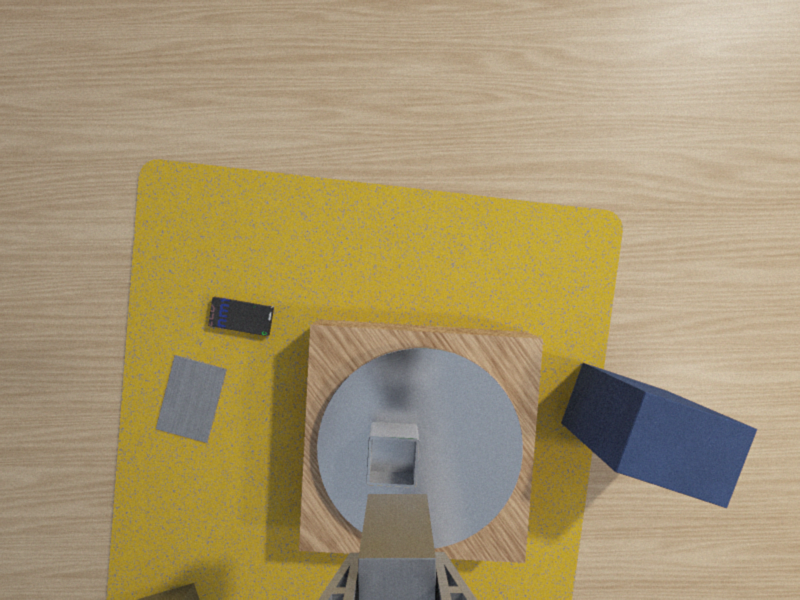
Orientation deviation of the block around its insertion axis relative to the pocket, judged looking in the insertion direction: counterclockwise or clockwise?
counterclockwise
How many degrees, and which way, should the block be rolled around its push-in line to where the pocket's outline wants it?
4° clockwise.
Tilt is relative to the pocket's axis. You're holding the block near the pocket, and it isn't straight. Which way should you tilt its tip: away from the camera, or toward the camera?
toward
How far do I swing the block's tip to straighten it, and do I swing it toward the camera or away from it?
2°, toward the camera
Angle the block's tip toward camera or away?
toward
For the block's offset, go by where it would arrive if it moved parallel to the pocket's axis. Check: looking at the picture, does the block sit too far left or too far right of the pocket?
Too far right
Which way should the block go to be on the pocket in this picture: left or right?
left
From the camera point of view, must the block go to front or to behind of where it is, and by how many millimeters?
To behind, 6.0 mm
